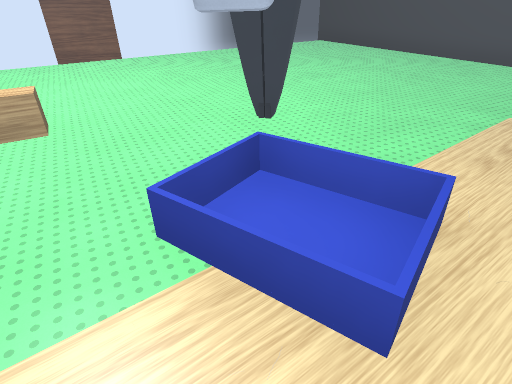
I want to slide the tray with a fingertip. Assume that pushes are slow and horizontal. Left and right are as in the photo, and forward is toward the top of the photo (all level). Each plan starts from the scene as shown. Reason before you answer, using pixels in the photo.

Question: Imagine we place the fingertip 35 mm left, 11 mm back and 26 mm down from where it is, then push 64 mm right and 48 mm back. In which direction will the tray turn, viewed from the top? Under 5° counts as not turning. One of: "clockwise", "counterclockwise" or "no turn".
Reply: Center of mass: (300, 215)
Path: (223, 152) to (310, 178)
Looking along the push, its line passes 46 mm left of the center of mass.
Pushing on the left turns it clockwise.
Answer: clockwise

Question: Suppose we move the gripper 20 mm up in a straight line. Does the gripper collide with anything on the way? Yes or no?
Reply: Path of the gripper's tip: (265, 116) to (265, 92)
Height above the table: 34 mm to 54 mm
Nothing is in the way.
Answer: No

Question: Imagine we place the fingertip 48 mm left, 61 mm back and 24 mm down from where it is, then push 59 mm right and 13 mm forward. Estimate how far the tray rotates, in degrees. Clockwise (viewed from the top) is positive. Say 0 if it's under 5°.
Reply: Center of mass: (300, 215)
Path: (198, 180) to (283, 169)
Looking along the push, its line passes 59 mm left of the center of mass.
Pushing on the left turns it clockwise.
Answer: 28
